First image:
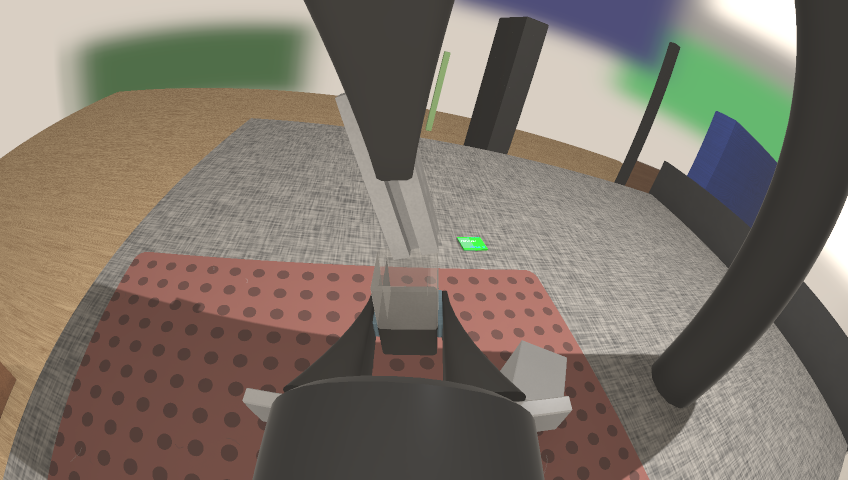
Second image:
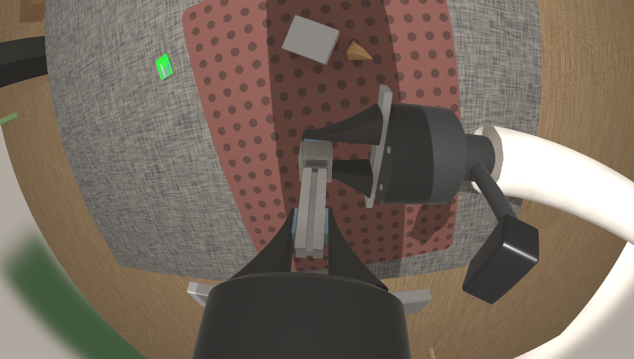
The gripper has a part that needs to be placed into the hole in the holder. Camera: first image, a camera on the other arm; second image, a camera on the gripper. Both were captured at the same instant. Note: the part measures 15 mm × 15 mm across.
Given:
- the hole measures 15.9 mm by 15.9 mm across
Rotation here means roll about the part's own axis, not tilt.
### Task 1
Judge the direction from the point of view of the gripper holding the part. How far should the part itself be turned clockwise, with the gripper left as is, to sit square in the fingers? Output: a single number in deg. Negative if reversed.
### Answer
-2

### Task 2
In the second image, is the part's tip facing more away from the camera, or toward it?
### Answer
Away
